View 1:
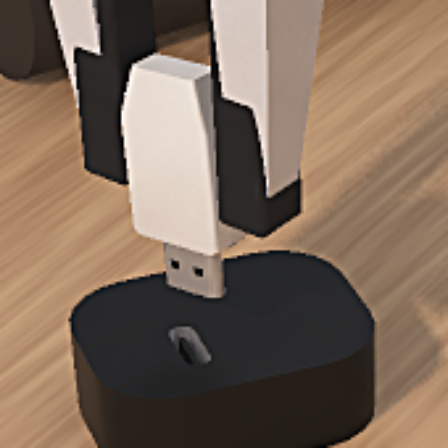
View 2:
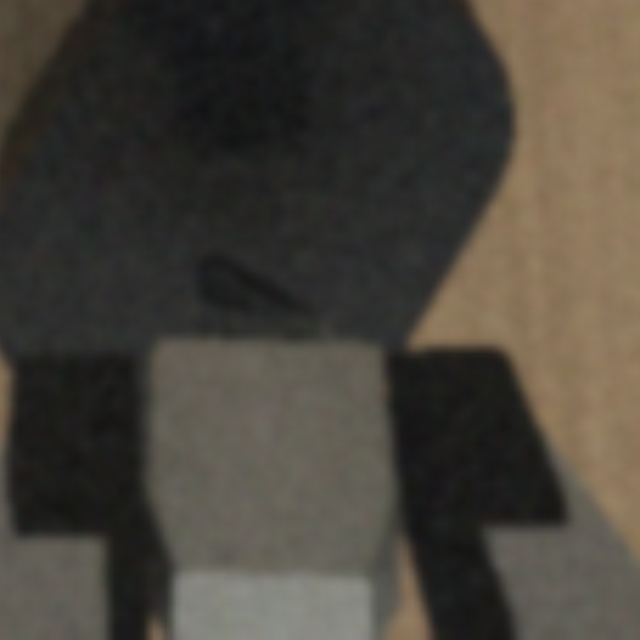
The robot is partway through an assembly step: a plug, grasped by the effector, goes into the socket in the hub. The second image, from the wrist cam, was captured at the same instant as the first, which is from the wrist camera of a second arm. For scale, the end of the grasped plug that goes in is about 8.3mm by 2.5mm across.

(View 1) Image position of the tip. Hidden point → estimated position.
(196, 289)
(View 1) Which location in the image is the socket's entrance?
(189, 345)
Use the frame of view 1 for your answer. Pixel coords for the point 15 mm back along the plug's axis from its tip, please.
(184, 172)
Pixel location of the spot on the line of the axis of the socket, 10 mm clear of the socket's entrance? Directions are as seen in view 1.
(184, 274)
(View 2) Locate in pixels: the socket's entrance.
(254, 302)
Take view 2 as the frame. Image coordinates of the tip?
(265, 332)
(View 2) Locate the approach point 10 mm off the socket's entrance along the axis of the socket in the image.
(269, 389)
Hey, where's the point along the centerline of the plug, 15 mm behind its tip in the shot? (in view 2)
(268, 470)
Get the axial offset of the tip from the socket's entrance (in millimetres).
7.1
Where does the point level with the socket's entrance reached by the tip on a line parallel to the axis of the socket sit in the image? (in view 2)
(254, 274)
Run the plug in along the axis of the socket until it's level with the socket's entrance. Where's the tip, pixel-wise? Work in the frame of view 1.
(199, 339)
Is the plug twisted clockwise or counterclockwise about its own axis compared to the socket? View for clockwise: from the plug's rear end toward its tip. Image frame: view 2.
Counterclockwise
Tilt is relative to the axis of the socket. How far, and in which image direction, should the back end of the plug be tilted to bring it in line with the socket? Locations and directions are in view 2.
4° to the right
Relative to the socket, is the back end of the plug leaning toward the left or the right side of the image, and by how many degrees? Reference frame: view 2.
Toward the left side, 4 degrees
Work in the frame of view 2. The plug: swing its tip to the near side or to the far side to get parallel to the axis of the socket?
Near side
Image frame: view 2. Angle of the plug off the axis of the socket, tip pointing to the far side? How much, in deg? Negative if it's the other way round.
+3
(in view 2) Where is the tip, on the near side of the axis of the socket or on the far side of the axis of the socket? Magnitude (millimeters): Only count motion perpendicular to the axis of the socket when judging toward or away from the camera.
1.8 mm to the near side
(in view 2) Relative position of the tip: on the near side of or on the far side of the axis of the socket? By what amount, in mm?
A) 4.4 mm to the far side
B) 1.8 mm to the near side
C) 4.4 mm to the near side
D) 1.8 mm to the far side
B
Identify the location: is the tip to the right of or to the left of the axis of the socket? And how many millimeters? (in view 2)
0.3 mm right
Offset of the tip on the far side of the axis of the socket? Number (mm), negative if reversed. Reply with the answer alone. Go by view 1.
+1.3
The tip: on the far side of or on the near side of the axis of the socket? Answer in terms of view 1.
Far side
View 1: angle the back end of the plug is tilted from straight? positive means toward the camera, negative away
-5°
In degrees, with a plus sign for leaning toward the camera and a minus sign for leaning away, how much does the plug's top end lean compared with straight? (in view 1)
-5°
